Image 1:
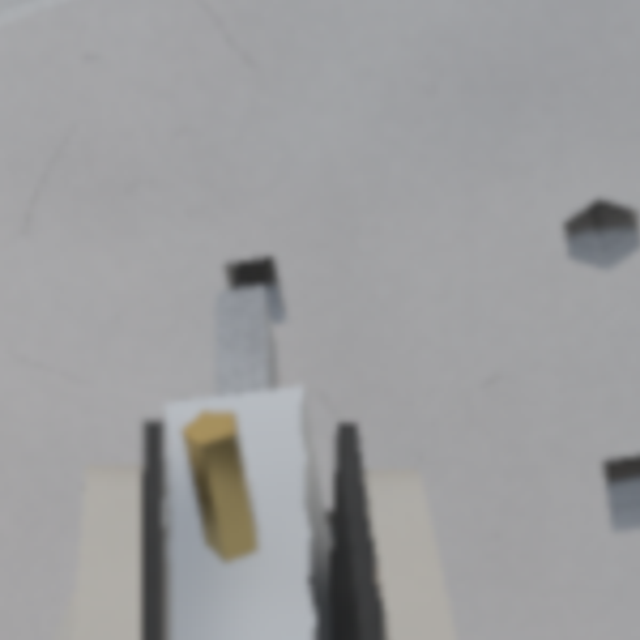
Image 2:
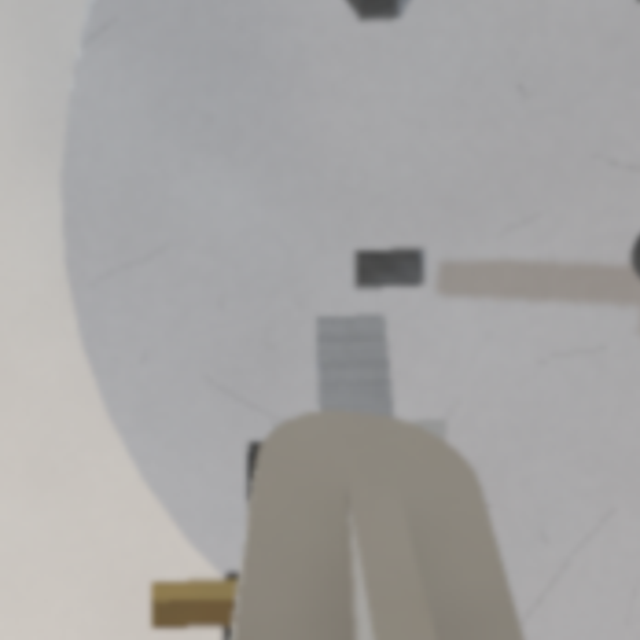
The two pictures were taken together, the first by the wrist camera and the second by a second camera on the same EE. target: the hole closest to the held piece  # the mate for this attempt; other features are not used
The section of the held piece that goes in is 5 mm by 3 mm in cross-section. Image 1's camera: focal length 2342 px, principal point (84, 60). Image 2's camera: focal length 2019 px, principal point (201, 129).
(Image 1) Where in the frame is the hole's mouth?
(255, 293)
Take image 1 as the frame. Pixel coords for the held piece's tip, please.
(246, 320)
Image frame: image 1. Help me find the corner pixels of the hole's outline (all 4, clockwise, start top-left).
(223, 264), (273, 255), (287, 322), (238, 330)
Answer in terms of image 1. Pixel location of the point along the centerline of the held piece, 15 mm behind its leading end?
(248, 465)
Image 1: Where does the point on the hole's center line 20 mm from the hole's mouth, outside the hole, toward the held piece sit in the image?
(268, 477)
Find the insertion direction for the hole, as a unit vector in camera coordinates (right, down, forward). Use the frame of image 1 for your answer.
[0.03, -0.45, 0.89]
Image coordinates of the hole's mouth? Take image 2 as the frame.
(390, 268)
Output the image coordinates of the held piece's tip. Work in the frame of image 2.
(350, 332)
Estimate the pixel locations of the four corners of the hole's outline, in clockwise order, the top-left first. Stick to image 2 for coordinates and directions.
(353, 251), (424, 247), (425, 285), (355, 289)
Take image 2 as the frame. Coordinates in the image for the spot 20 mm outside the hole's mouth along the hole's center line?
(406, 421)
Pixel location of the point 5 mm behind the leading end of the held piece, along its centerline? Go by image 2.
(352, 372)
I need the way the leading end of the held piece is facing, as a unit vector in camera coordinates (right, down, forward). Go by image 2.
[0.03, -0.47, 0.88]
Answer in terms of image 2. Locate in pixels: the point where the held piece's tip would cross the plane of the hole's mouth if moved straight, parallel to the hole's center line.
(346, 274)
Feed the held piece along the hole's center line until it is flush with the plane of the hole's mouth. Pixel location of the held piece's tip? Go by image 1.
(242, 252)
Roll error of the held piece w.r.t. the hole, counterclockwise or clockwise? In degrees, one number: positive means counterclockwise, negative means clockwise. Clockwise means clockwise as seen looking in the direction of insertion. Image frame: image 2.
-2
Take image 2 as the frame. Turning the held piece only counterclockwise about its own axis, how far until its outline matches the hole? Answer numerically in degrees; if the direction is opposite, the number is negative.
2
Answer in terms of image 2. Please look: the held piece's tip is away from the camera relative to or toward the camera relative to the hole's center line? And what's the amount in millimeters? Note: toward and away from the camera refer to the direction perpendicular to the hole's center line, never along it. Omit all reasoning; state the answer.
0.2 mm away
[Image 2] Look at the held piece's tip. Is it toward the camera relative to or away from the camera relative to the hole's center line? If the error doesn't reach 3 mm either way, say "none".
none
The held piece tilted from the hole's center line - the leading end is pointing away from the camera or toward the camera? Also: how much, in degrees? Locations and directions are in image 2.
1° toward
